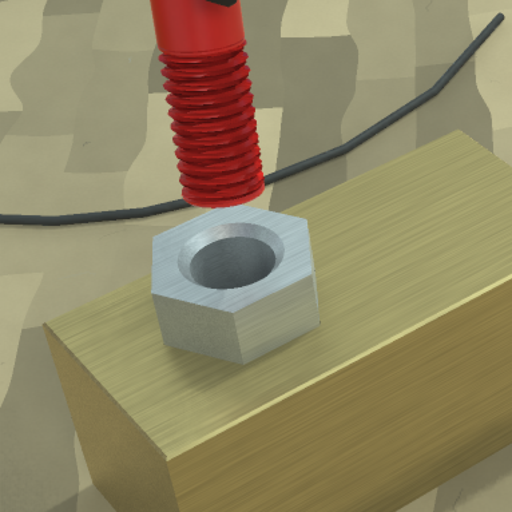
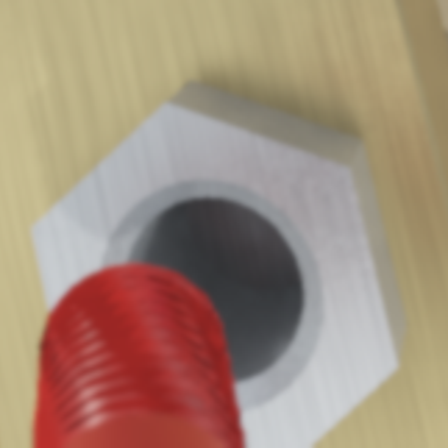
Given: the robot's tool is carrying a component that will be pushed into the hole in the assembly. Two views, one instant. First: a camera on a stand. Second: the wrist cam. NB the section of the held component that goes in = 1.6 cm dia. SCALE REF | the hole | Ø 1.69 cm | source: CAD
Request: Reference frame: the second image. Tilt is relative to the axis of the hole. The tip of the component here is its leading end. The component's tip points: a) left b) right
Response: a
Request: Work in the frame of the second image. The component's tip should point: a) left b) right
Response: b
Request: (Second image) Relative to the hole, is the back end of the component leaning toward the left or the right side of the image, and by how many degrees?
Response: Toward the right side, 14 degrees
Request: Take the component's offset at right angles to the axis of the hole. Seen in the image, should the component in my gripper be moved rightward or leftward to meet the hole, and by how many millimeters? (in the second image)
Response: Rightward, 4 mm
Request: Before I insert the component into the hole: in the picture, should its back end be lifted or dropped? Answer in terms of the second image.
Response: Lifted
